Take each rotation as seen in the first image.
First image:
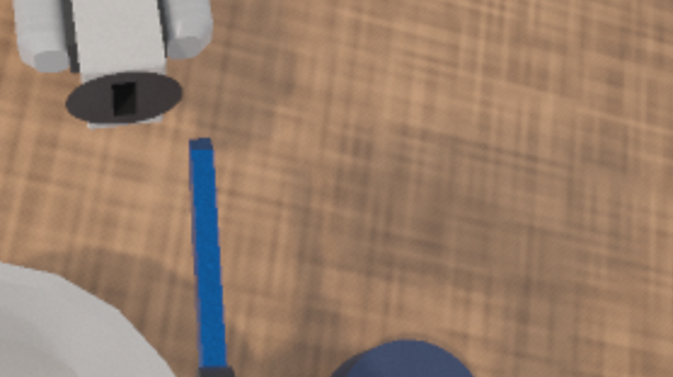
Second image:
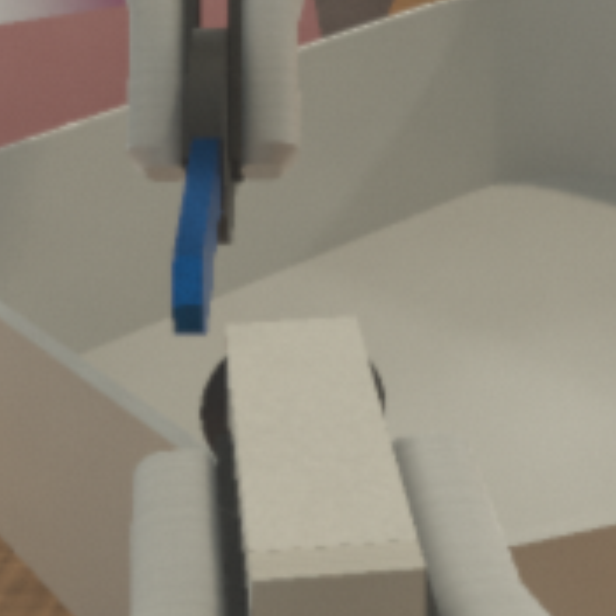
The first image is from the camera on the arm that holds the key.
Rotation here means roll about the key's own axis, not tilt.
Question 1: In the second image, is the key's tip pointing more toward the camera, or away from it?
Toward
